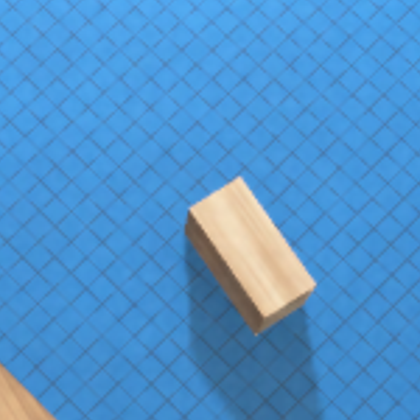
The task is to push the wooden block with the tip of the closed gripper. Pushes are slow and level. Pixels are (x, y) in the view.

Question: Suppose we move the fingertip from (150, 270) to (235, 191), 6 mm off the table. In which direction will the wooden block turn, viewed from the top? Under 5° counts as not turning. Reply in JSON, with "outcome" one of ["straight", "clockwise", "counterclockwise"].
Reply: {"outcome": "clockwise"}
